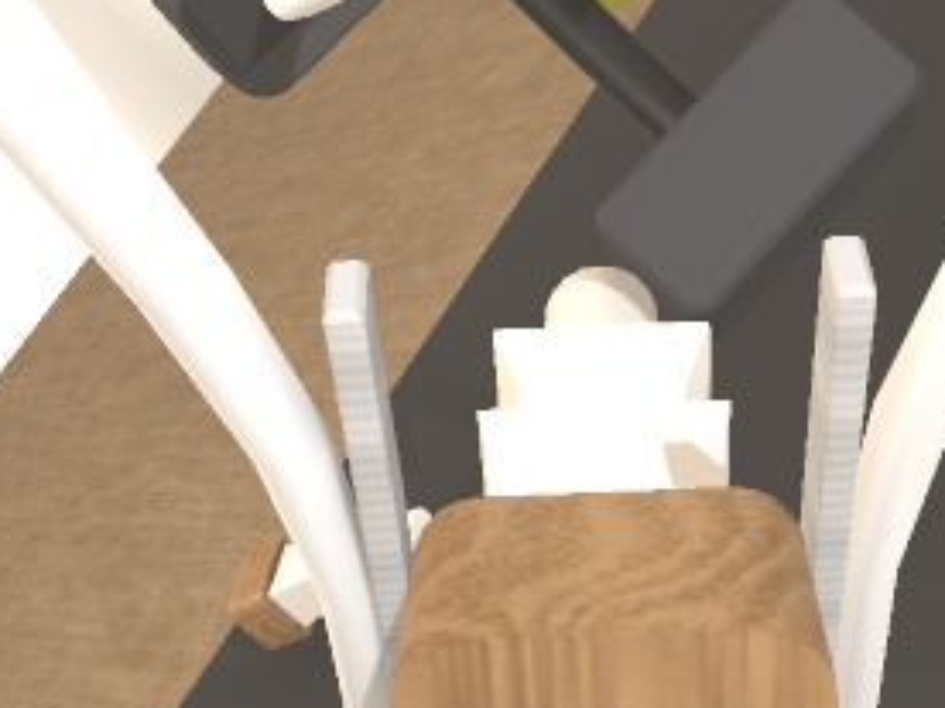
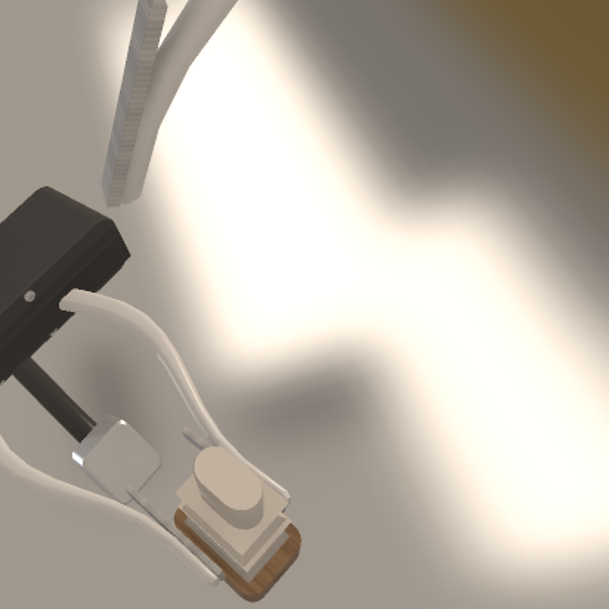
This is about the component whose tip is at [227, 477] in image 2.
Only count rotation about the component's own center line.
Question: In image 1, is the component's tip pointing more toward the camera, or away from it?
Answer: away
